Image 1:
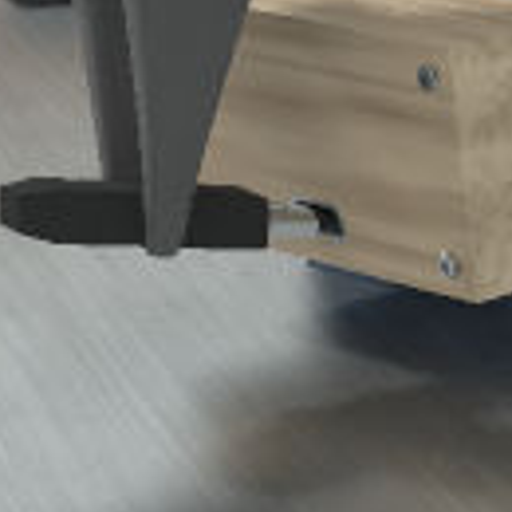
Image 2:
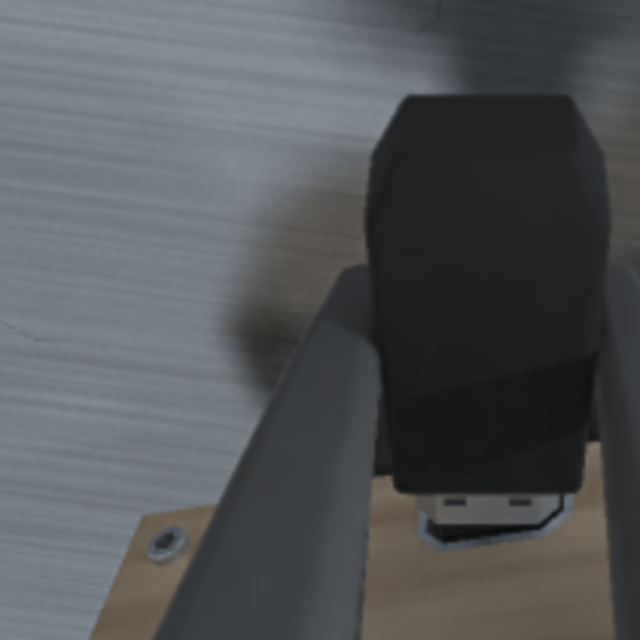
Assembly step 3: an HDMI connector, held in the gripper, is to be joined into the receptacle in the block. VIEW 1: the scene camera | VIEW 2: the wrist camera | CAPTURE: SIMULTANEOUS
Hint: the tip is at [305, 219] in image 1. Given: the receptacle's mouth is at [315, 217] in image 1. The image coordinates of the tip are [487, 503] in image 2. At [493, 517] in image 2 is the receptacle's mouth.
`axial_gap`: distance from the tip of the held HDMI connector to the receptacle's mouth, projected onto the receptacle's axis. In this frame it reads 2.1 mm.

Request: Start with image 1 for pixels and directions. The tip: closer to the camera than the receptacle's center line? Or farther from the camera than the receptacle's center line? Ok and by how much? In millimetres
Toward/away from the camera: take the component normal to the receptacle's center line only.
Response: 0.0 mm

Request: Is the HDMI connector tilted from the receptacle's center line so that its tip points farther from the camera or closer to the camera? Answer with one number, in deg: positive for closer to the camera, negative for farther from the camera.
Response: 13

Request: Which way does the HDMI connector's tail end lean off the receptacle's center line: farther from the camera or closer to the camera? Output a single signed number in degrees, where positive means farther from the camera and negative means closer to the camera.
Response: 13

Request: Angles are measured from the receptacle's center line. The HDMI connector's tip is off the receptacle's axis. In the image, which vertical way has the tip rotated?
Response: Down

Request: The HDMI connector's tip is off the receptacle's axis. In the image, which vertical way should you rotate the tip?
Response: Up
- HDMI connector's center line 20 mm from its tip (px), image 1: [189, 215]
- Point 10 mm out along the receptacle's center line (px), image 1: [266, 231]
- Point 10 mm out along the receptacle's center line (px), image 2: [464, 445]
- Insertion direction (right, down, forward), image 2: [0.28, 0.85, 0.45]
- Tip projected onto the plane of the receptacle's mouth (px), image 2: [493, 518]
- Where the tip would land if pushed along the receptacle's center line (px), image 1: [315, 217]
